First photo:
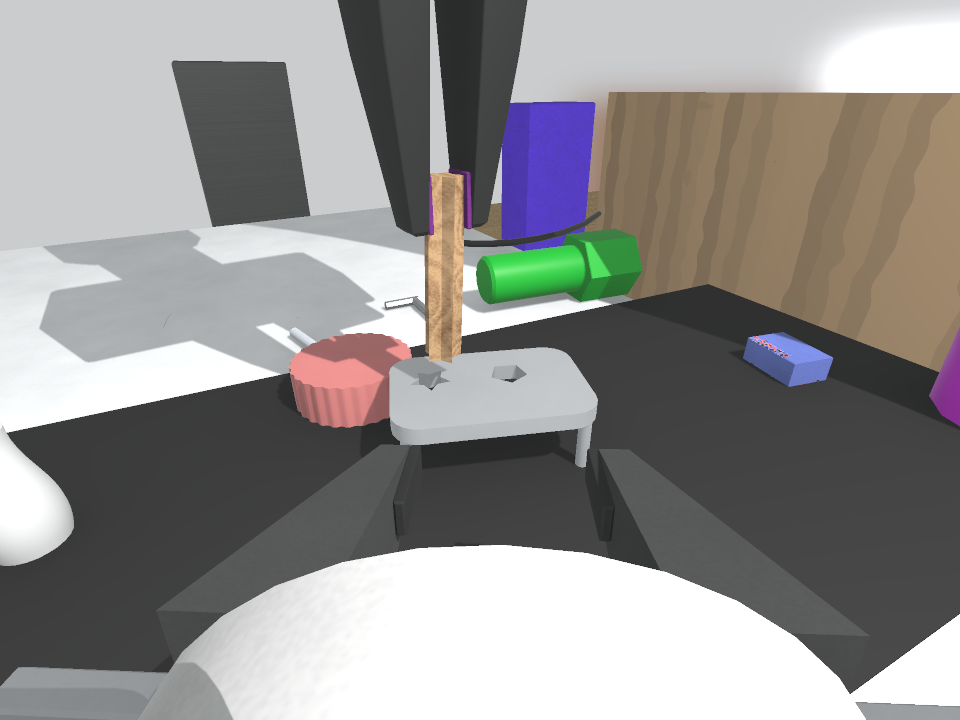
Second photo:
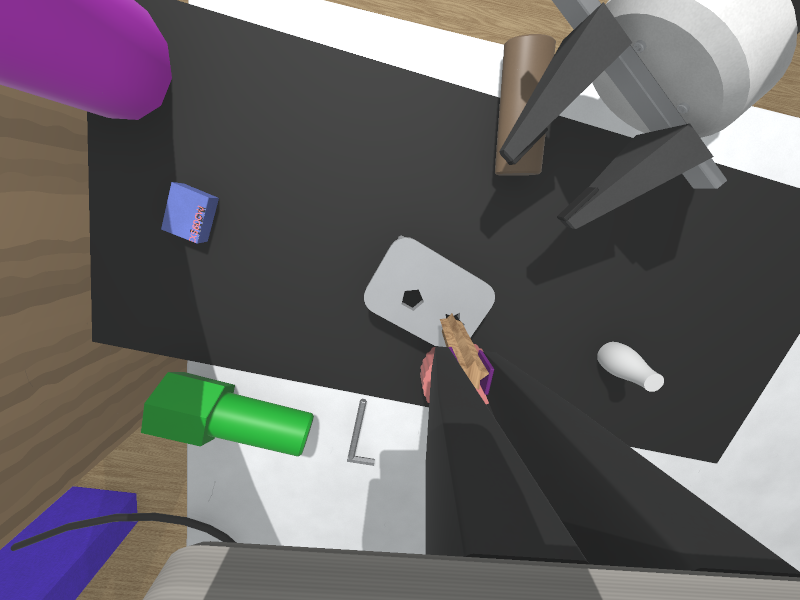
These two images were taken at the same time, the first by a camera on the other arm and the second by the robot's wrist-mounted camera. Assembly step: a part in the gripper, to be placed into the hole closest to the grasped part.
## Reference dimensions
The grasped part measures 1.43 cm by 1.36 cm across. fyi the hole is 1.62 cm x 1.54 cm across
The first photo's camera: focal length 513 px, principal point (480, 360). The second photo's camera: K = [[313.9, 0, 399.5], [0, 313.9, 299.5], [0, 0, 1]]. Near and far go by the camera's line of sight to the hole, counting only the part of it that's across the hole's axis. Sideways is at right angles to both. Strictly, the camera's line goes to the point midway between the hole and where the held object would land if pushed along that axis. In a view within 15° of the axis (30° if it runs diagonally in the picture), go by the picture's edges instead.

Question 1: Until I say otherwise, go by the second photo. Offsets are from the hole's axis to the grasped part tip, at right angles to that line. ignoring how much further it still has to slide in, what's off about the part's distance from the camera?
it's too close
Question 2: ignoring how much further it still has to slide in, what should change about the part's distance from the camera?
make it farther
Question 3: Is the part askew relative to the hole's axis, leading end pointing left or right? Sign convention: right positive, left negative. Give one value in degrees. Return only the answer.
2
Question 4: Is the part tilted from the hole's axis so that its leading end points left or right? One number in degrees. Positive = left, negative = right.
-2
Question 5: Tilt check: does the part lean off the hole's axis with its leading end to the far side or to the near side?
Far side
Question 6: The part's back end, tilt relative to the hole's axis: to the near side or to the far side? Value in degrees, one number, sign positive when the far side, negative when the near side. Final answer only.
-2
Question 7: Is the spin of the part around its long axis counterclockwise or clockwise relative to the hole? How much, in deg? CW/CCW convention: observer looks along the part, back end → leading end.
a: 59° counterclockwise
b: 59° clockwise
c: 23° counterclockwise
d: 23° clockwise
c
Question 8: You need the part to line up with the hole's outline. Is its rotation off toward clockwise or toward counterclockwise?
It's off toward counterclockwise.
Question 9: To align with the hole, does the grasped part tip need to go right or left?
Right
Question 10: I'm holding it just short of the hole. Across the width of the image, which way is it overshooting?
To the left.
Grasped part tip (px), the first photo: (442, 355)
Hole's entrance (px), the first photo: (430, 379)
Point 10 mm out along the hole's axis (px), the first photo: (428, 358)
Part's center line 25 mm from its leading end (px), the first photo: (442, 296)
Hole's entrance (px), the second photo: (453, 322)
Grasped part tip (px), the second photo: (450, 323)
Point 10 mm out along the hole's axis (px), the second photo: (456, 327)
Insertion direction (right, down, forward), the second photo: [-0.03, -0.28, 0.96]
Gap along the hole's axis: 11.0 mm
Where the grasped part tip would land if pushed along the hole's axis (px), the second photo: (447, 318)
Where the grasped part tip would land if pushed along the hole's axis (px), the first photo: (443, 379)
